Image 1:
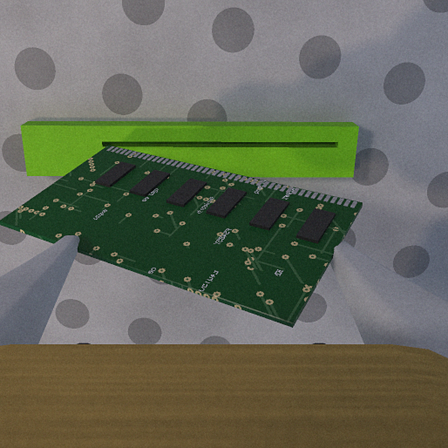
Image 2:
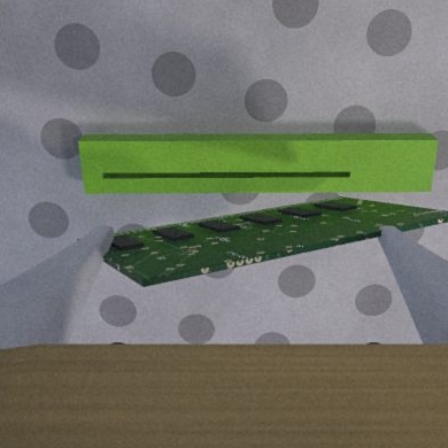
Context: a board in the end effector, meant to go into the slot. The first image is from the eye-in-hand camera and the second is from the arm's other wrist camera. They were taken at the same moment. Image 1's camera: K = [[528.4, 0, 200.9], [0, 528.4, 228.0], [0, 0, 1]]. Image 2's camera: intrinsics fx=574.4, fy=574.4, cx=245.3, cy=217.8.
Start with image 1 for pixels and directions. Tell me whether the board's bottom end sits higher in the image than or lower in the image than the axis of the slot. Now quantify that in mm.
0 mm

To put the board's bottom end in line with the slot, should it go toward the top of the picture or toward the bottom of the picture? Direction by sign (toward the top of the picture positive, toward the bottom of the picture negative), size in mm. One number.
0

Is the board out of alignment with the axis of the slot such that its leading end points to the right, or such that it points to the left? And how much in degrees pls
Right, 29°

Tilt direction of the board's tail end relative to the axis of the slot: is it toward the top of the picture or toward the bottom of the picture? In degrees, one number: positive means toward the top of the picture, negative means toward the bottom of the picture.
-14

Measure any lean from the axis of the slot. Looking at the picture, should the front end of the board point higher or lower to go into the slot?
lower

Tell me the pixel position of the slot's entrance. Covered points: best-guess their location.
(219, 144)

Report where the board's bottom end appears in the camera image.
(220, 172)

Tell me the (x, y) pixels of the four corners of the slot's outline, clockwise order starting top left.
(106, 141), (333, 142), (333, 147), (106, 146)

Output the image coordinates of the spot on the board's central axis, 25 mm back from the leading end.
(181, 210)

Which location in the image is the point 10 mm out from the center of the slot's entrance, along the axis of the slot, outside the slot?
(220, 150)

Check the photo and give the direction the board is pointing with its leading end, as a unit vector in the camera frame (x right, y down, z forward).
[0.50, -0.54, 0.68]

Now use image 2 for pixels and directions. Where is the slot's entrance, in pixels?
(226, 175)

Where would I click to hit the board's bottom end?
(225, 217)

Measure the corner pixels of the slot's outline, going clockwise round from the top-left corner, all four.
(106, 173), (345, 171), (345, 177), (107, 178)

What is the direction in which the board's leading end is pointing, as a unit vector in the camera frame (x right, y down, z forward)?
[-0.50, -0.12, 0.86]

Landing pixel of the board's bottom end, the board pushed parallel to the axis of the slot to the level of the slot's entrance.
(227, 175)

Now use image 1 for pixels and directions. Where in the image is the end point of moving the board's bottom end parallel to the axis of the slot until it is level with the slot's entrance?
(219, 144)

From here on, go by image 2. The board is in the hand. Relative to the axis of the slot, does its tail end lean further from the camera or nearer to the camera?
Nearer

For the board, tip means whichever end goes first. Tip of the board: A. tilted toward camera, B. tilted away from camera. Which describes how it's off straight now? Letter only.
B
